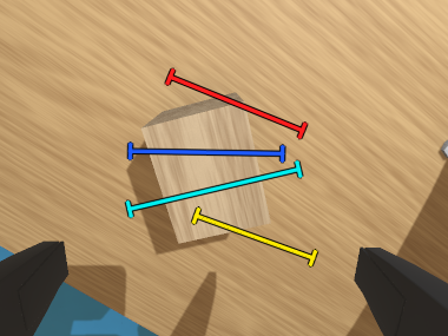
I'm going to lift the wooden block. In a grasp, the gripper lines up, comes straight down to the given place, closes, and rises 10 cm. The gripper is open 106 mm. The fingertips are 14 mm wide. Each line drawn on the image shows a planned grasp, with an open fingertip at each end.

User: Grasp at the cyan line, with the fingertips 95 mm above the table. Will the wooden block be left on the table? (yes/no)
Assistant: yes
